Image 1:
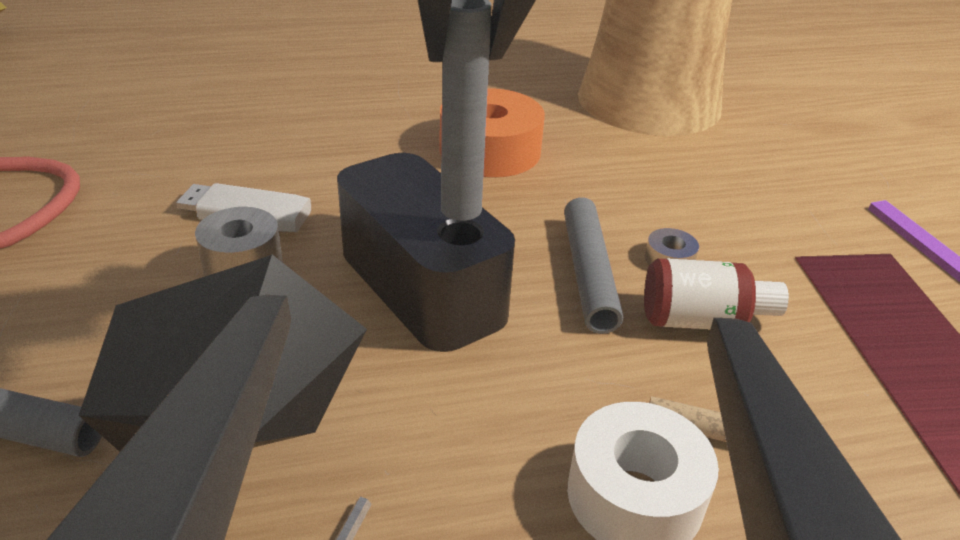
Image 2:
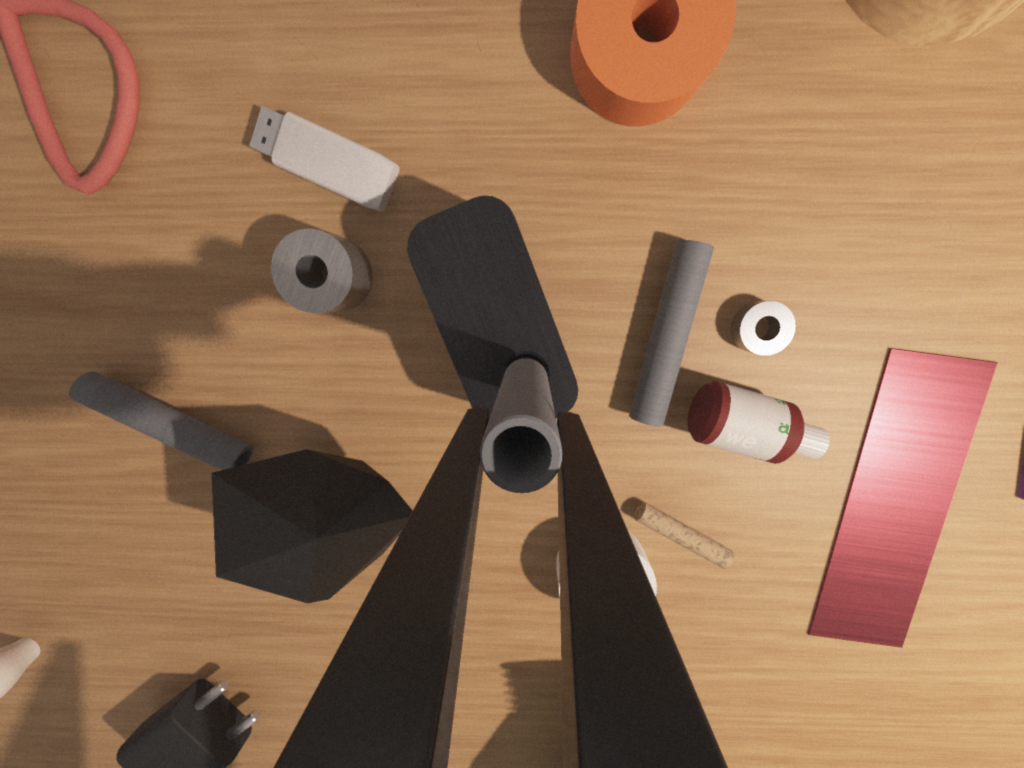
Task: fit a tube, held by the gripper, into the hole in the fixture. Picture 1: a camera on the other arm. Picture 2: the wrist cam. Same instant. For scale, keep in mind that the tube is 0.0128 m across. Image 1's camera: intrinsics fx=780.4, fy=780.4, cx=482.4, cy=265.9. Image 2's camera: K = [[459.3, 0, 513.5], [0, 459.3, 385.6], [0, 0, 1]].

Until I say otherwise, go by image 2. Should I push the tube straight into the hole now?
Yes. It's lined up and straight, so push it straight in.
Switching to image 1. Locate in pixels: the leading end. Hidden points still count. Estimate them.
(461, 208)
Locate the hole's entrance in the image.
(460, 231)
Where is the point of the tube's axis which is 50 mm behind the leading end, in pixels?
(465, 56)
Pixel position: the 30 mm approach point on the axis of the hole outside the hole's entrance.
(463, 148)
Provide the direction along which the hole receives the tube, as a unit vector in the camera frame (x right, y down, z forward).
[-0.04, 0.79, 0.61]
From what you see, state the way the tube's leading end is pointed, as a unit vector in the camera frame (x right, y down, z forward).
[-0.04, 0.78, 0.62]
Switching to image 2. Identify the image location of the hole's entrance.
(525, 375)
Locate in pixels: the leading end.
(525, 379)
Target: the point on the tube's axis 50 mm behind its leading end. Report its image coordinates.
(522, 428)
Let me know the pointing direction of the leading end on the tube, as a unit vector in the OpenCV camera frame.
[0.04, -0.19, 0.98]
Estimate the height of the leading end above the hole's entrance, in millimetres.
8.7 mm
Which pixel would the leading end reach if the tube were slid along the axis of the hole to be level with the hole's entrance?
(525, 375)
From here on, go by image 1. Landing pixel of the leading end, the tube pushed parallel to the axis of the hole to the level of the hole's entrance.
(460, 231)
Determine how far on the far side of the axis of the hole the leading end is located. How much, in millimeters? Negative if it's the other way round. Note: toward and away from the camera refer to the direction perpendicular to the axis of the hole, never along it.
0.0
